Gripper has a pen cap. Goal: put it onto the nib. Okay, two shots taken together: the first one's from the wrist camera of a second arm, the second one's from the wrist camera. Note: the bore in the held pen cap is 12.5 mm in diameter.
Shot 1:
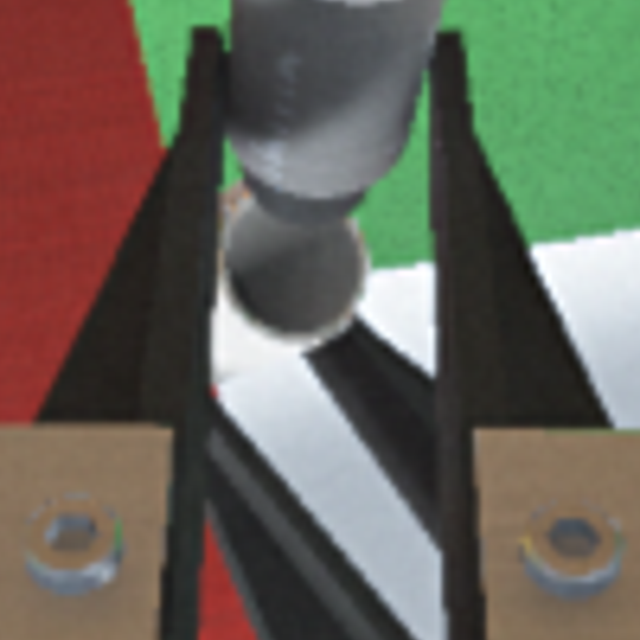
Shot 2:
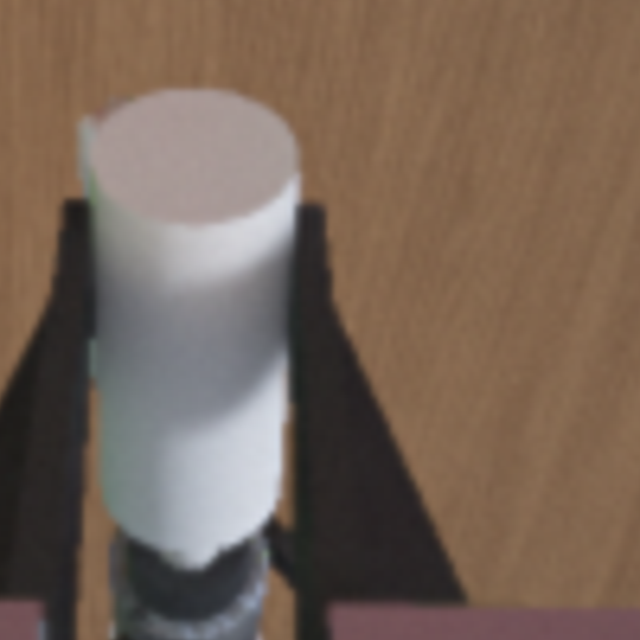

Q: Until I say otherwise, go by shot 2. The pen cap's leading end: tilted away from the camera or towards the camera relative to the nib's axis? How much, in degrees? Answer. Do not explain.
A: 22° towards
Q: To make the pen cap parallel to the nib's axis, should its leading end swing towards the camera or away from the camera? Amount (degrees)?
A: 22° away
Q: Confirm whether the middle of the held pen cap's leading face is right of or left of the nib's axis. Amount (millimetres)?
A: 0.0 mm
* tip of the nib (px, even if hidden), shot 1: x=301, y=200
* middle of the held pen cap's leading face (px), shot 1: x=293, y=262
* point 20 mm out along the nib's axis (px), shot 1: x=283, y=306
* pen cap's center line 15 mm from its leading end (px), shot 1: x=240, y=290
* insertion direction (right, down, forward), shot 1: [0.09, -0.53, -0.84]
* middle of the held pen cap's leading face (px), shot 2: x=190, y=483
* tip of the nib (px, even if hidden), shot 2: x=188, y=518
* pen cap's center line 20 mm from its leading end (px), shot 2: x=192, y=310
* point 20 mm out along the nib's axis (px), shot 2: x=190, y=442
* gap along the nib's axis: 10.7 mm
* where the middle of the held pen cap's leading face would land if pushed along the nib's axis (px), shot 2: x=189, y=521
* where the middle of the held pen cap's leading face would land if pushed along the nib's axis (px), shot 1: x=304, y=203
